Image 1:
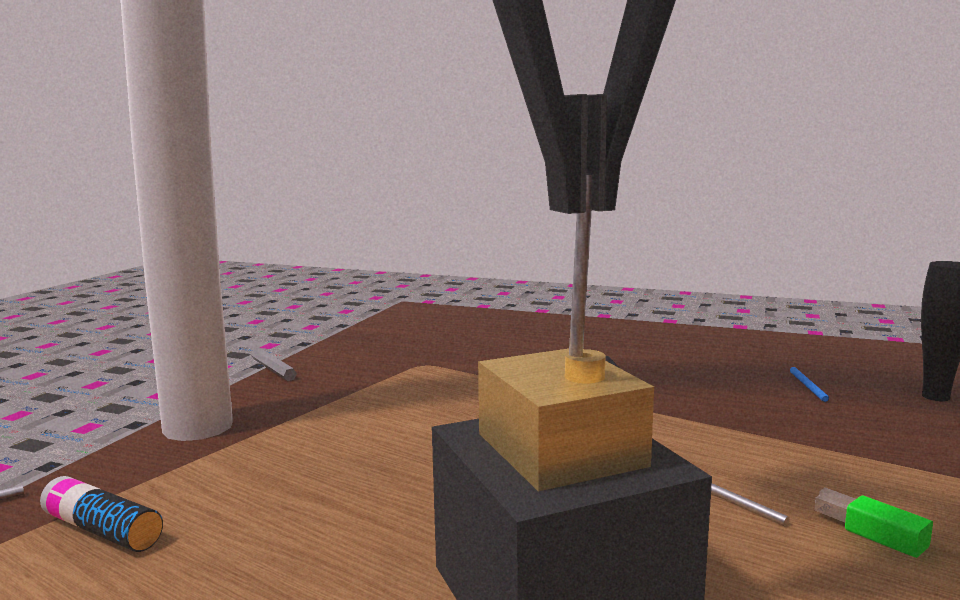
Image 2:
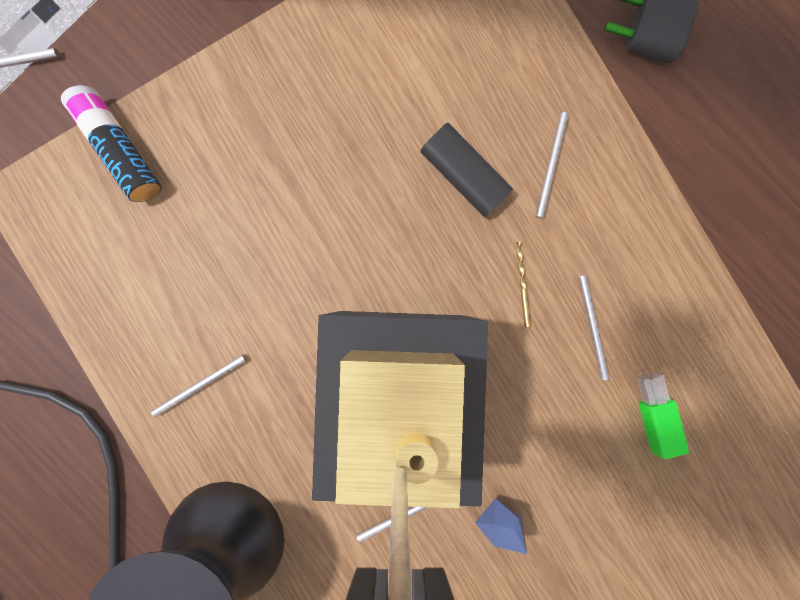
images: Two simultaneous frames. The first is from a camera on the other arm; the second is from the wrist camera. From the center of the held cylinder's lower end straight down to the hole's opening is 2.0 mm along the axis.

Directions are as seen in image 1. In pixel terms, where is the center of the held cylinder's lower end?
(575, 354)
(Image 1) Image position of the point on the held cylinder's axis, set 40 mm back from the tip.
(582, 240)
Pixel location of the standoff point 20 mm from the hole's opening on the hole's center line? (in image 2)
(420, 492)
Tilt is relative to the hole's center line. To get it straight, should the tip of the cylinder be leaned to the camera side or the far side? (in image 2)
Lean it 4° to the far side.
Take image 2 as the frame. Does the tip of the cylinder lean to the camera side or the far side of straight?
It leans to the camera side, by 4°.
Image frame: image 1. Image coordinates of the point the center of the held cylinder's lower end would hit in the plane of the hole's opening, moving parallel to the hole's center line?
(575, 359)
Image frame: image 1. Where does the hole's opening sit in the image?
(585, 355)
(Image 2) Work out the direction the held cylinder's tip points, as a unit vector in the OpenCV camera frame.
[0.00, -0.07, 1.00]
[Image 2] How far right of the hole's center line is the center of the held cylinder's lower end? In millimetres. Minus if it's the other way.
-5.8
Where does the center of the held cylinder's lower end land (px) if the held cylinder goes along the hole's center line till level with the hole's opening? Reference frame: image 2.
(399, 472)
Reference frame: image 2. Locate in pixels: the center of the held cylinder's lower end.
(399, 474)
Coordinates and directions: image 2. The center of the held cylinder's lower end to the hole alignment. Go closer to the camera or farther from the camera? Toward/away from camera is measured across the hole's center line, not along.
closer
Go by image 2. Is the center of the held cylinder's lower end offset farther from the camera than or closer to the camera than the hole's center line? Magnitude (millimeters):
farther, 2.7 mm
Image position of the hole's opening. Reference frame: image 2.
(416, 462)
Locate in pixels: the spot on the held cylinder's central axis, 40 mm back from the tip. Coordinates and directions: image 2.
(399, 567)
